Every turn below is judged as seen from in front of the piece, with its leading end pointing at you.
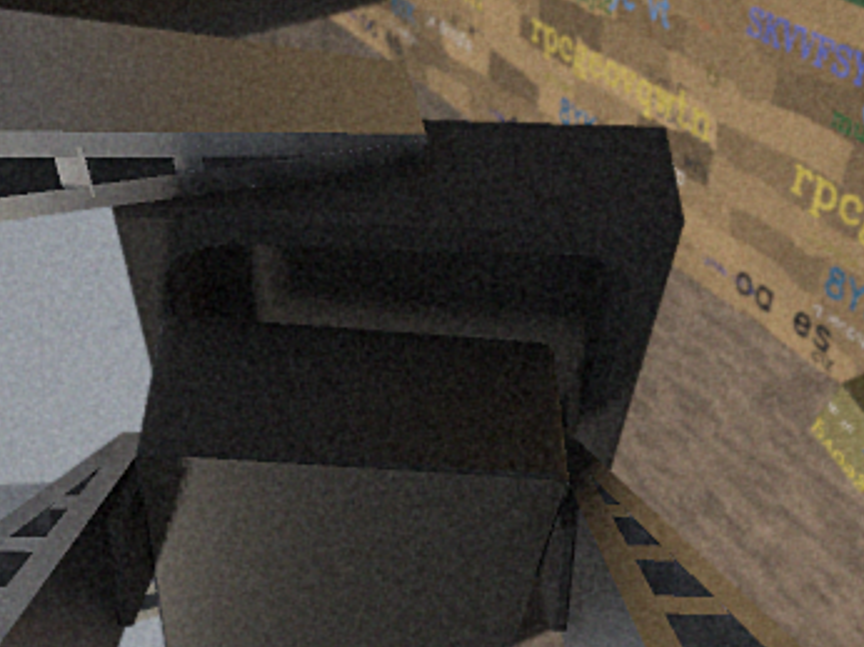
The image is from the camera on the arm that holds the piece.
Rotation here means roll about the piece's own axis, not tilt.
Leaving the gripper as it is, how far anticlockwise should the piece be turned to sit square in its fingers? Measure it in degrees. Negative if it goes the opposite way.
-4

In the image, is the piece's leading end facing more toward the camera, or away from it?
away
